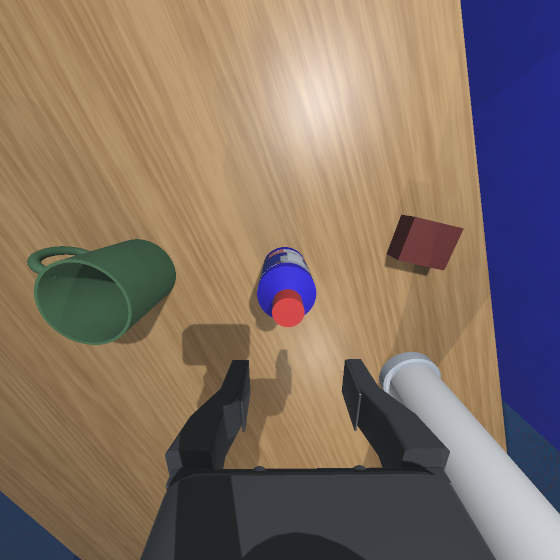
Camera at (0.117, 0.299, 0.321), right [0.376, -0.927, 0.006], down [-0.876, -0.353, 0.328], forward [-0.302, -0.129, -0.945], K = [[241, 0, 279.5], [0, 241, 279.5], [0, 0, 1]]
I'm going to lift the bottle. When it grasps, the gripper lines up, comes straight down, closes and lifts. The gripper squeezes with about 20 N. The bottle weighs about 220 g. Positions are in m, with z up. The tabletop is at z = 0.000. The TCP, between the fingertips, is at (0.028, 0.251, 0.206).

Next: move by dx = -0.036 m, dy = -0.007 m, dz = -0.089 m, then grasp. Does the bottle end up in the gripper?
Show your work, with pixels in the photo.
Open fingertips: (254, 342) and (310, 342)
Their height above the table: 0.117 m
Way in: clear.
Between the pads: nothing. They close 0.016 m to the side of it.
Answer: No.
